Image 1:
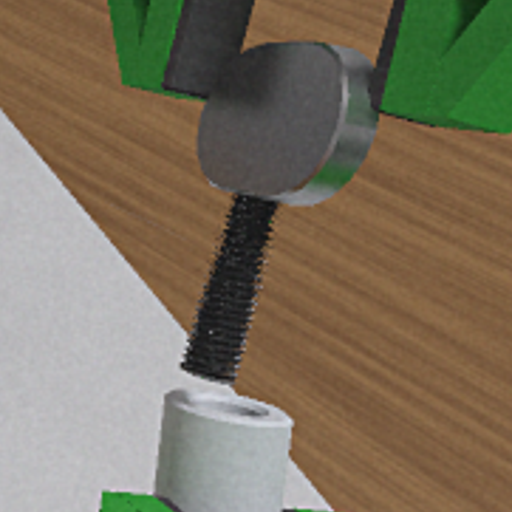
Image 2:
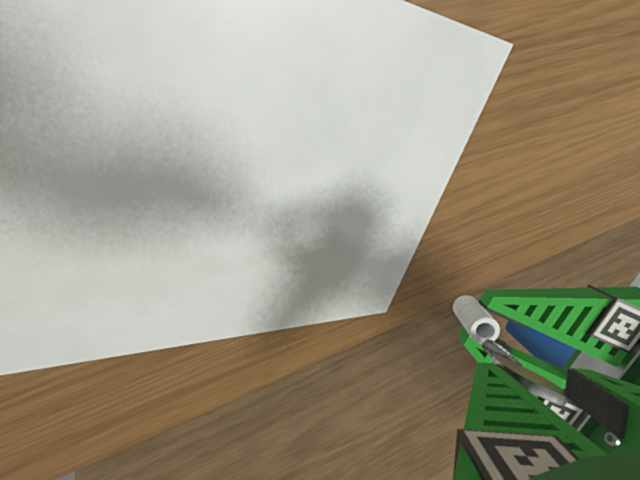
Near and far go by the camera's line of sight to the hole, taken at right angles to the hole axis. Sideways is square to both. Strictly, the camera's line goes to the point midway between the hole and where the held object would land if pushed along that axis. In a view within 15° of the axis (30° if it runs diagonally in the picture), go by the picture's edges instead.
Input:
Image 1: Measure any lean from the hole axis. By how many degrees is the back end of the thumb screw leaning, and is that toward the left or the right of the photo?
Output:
7°, toward the right.
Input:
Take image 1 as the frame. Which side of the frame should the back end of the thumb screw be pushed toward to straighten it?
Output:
Left
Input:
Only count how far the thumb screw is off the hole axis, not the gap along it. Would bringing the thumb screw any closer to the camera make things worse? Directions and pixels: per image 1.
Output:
Yes
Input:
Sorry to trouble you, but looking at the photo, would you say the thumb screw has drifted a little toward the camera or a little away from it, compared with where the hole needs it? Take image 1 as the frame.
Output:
toward
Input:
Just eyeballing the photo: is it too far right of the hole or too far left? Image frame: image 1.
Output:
It's too far left.
